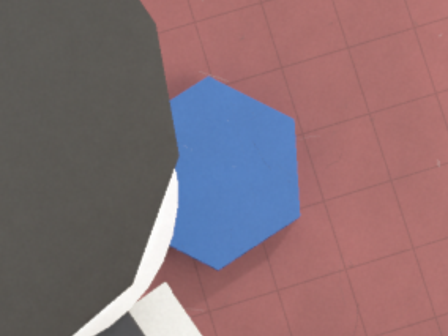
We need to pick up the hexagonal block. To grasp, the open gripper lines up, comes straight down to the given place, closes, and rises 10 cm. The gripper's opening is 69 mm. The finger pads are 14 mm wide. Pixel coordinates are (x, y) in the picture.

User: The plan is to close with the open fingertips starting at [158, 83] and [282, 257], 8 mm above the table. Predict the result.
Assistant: It's held firmly, and lifts cleanly.
